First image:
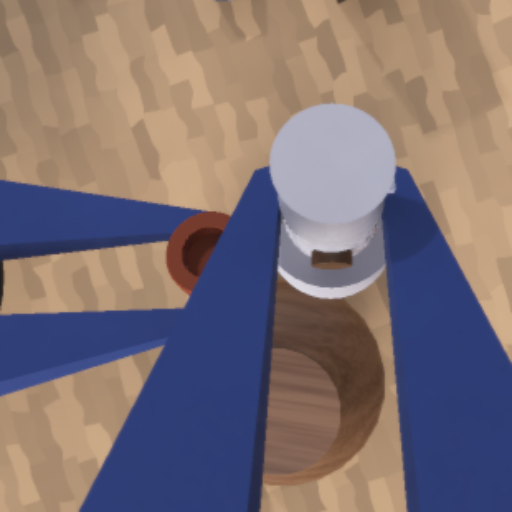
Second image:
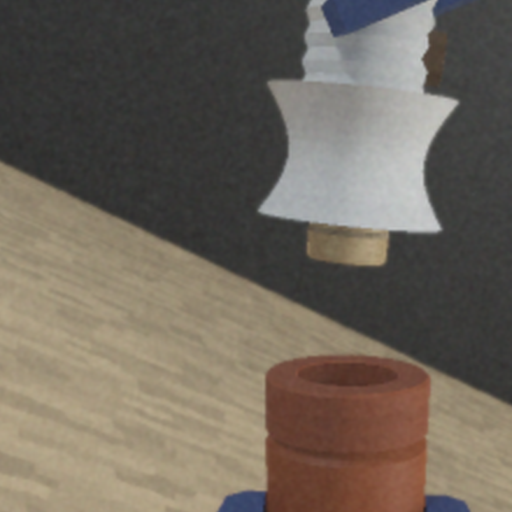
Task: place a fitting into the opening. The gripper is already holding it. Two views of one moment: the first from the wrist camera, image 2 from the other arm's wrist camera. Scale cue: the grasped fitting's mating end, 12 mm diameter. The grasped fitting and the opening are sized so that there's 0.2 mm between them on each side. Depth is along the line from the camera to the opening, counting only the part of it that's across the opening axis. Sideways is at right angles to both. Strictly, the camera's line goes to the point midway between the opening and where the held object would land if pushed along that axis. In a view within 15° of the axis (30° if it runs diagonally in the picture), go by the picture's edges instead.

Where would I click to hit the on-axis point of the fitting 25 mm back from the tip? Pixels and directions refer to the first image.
(331, 212)
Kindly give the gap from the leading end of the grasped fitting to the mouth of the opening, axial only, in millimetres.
10.2
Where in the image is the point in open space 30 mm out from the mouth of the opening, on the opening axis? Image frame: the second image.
(353, 114)
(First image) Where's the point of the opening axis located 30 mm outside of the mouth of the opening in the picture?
(180, 211)
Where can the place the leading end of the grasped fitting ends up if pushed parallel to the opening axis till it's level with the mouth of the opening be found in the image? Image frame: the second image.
(344, 325)
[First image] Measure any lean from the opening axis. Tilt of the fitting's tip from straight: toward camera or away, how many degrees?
Away, 5°
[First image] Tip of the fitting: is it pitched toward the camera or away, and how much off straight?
Away, 5°
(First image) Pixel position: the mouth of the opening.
(207, 251)
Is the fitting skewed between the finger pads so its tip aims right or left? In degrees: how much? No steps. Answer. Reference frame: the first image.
1 degree left
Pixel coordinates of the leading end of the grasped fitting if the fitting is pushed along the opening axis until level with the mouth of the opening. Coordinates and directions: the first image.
(330, 250)
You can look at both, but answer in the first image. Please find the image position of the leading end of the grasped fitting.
(330, 238)
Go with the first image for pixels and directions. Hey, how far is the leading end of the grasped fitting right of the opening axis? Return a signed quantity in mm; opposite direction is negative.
+27.8
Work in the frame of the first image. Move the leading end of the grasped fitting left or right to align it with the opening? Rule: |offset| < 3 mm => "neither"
left
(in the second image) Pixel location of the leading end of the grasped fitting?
(345, 259)
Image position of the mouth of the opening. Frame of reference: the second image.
(347, 372)
